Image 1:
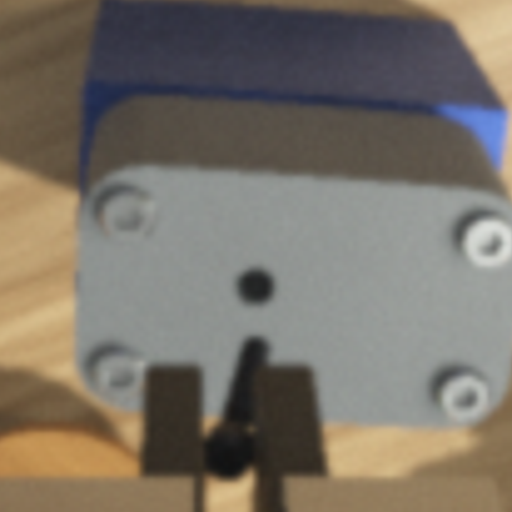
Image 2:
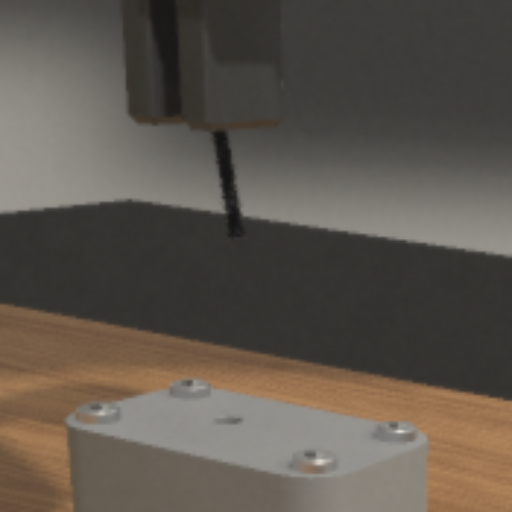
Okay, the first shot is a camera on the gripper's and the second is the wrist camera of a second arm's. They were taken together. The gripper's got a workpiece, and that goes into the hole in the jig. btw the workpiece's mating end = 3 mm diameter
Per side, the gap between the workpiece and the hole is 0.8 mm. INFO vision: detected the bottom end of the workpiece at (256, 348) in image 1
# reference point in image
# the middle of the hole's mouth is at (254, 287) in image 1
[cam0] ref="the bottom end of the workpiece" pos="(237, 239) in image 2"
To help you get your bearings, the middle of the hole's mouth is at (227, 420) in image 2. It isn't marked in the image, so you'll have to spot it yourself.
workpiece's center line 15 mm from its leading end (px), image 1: (236, 422)
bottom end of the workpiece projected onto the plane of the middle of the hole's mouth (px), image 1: (246, 242)
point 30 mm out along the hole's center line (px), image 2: (219, 224)

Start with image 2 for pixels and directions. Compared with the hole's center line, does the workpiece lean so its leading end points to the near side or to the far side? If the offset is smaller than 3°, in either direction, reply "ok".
near side

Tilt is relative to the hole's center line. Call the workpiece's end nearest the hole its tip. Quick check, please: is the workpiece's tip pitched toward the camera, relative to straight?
Yes
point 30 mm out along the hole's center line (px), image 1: (267, 413)

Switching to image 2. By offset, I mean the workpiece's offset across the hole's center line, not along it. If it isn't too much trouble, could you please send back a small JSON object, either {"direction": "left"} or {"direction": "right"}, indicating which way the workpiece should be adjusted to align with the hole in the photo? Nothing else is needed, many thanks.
{"direction": "left"}
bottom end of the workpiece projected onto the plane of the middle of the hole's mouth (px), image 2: (244, 411)
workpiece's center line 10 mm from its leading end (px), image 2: (226, 172)

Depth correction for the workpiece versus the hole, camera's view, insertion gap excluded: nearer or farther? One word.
nearer

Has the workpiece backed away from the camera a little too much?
Yes

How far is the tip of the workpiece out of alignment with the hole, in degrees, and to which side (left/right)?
7 degrees, right

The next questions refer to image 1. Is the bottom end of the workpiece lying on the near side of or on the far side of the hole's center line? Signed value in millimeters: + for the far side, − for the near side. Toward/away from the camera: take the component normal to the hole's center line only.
-6

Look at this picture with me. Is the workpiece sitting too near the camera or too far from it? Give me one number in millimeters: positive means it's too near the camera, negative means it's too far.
+6 mm
